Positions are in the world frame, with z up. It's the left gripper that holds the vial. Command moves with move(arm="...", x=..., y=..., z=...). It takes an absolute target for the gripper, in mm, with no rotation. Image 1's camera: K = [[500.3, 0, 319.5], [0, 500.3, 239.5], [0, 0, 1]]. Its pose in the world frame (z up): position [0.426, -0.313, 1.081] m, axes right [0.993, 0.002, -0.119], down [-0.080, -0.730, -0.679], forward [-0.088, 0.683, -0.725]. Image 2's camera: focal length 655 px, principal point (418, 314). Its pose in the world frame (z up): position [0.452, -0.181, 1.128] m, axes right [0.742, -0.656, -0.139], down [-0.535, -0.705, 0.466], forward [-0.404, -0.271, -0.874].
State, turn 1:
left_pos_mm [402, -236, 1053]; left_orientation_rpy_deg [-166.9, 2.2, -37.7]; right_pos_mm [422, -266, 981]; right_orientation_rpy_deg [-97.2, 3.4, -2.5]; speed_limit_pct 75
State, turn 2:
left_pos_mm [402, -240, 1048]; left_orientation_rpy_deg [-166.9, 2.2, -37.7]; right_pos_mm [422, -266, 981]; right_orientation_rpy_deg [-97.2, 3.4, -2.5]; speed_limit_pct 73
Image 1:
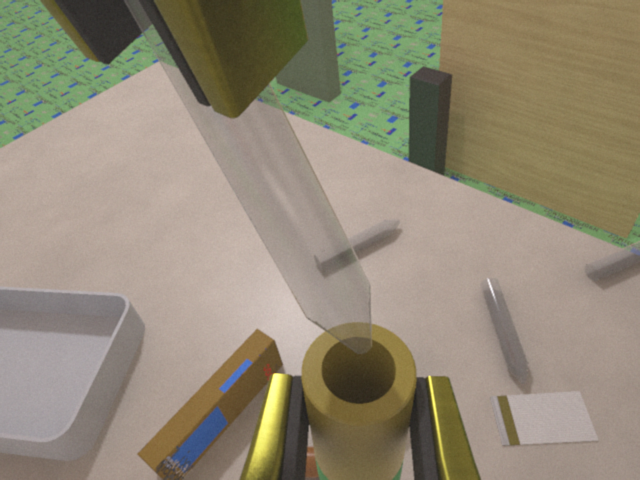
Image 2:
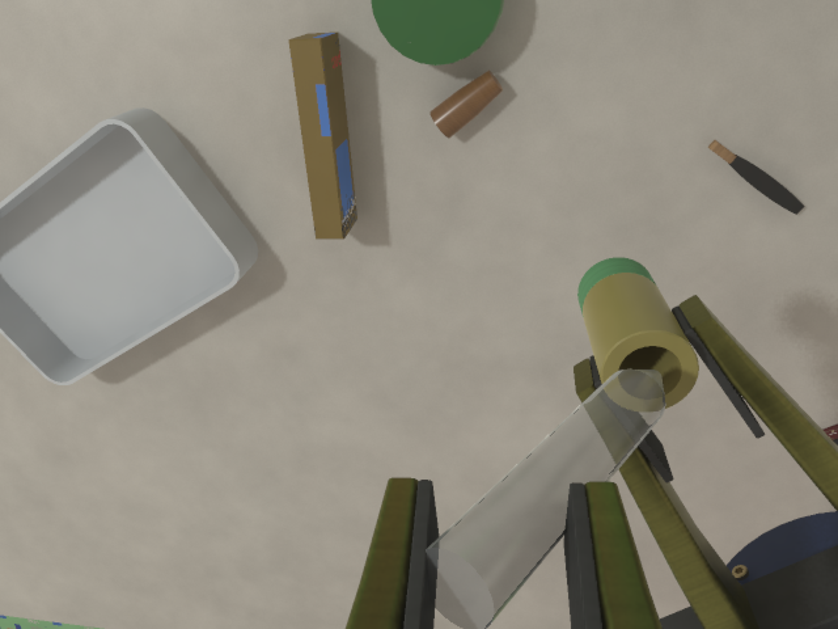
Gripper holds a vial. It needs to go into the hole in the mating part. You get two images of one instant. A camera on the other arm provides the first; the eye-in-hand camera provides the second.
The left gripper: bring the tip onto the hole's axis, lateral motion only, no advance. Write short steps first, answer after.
Now at [402, -240, 1048]
Move by [-1, -2, 0]
x: 402 - 1 = 401
y: -240 - 2 = -242
z: 1048 + 0 = 1048
Answer: move(arm="left", x=401, y=-242, z=1048)
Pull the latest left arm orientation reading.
[-166.9, 2.2, -37.7]
